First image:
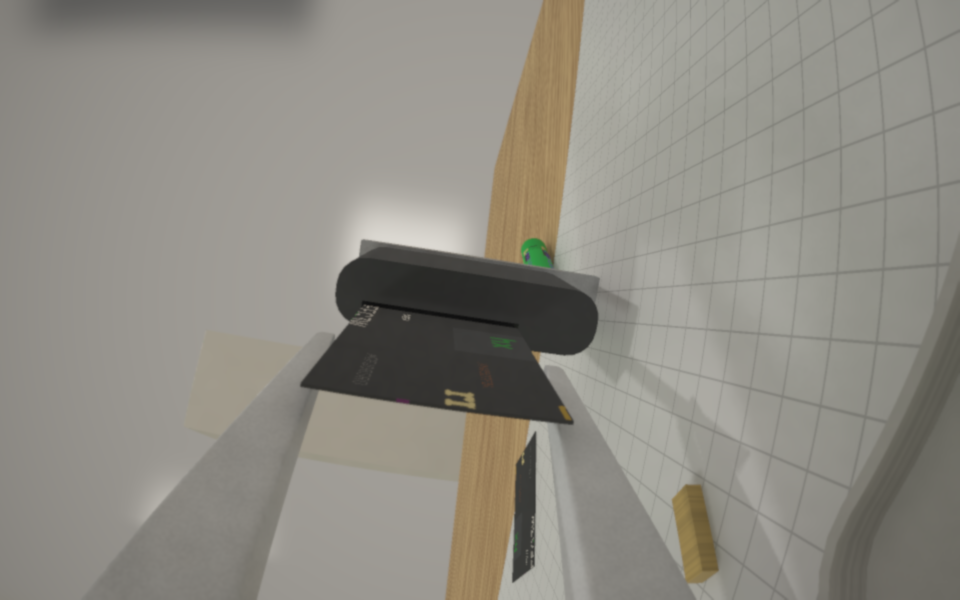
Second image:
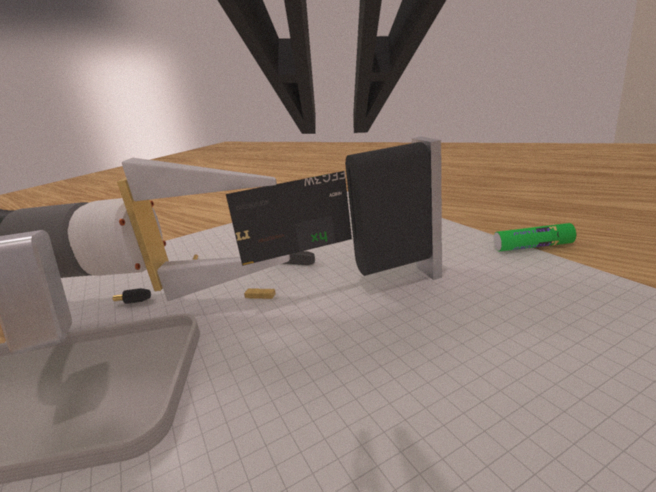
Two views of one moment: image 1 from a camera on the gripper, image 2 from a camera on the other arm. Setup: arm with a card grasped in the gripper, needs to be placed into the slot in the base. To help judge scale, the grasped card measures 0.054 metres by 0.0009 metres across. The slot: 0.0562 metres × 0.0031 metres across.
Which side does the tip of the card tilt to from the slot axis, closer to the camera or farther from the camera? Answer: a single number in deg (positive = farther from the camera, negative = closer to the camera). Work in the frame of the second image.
0
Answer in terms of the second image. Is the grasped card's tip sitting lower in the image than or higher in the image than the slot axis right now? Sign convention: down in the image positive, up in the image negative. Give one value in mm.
0.1
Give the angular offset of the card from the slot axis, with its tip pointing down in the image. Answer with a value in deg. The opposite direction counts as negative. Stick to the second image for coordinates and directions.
0
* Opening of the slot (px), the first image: (440, 316)
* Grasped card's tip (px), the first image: (440, 318)
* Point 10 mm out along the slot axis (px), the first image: (439, 322)
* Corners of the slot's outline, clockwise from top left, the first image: (361, 300), (519, 323), (517, 332), (360, 308)
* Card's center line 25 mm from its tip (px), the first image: (439, 334)
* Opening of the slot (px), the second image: (352, 205)
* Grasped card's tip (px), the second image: (348, 206)
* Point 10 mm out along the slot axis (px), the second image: (340, 207)
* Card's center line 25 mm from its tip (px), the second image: (316, 213)
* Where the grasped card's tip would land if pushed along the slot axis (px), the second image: (352, 205)
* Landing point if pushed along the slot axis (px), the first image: (440, 316)
